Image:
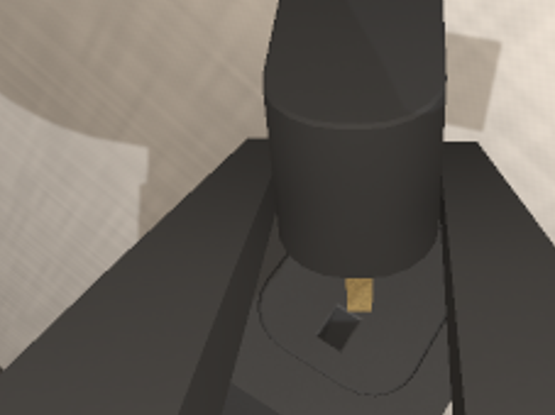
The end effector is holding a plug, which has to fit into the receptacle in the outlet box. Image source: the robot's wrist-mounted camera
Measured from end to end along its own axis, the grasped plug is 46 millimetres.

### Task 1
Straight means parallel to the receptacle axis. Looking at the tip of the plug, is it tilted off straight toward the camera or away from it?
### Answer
Toward

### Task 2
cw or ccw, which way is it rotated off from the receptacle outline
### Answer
ccw

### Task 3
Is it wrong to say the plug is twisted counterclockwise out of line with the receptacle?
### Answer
No

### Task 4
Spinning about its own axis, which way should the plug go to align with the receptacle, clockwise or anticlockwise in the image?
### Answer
It should go clockwise.

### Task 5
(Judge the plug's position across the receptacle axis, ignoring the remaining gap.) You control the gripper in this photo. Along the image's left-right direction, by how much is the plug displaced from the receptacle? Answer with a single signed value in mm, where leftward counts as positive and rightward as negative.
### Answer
+3.2 mm

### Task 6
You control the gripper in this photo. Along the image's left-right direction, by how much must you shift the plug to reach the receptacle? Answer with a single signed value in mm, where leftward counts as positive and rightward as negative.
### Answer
-3.2 mm

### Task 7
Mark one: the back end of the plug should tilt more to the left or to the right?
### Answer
right

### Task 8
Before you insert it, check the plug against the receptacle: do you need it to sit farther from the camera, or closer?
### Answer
Farther
